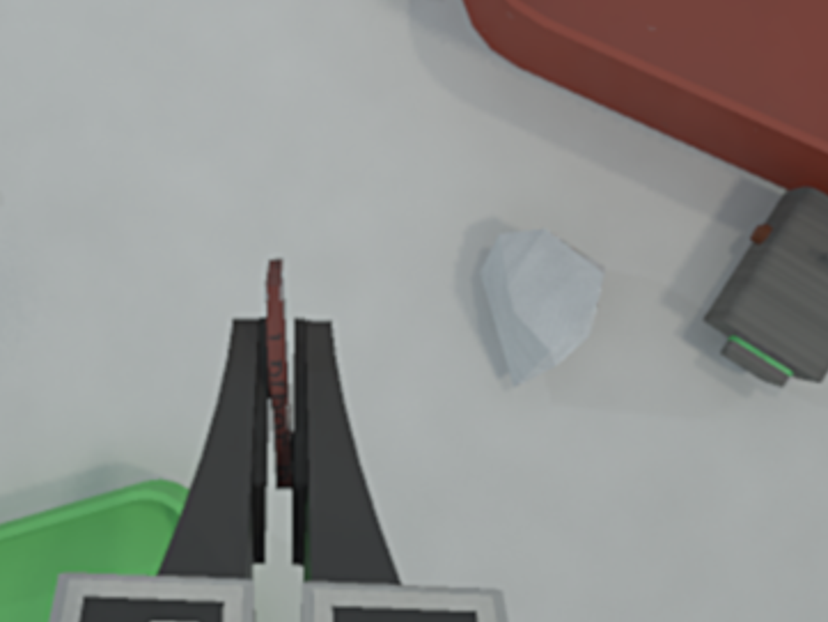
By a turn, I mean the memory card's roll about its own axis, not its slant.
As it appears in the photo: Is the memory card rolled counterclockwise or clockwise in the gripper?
Counterclockwise
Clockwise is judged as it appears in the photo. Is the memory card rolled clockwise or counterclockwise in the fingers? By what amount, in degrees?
Counterclockwise, 4°
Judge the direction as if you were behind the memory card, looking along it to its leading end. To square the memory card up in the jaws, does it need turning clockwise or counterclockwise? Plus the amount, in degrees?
Clockwise, 4°
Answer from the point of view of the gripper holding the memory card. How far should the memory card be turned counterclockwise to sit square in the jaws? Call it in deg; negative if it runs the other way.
-4
